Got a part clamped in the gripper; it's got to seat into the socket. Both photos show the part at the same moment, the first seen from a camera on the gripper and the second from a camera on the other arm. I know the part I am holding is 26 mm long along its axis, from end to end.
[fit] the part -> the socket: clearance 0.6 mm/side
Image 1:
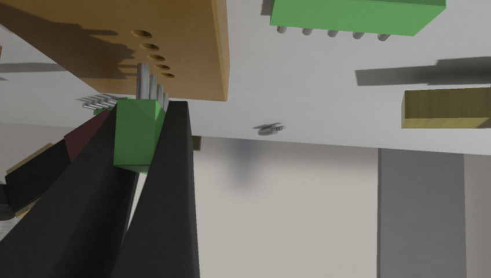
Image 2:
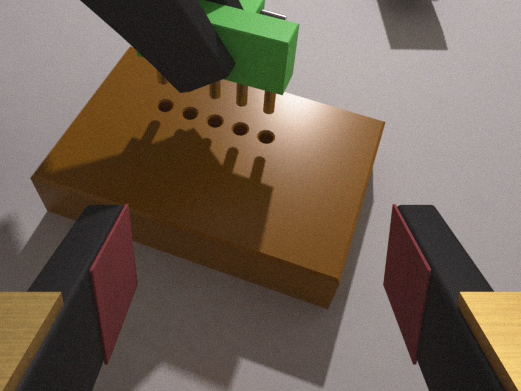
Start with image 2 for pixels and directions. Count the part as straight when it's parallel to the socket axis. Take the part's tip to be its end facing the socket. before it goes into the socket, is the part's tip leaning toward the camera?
yes
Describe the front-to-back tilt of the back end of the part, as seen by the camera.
Leaning away from the camera
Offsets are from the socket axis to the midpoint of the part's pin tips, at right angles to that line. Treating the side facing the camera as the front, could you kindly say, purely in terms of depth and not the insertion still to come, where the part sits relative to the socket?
Behind it
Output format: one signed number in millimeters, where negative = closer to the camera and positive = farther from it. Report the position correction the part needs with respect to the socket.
-1.7
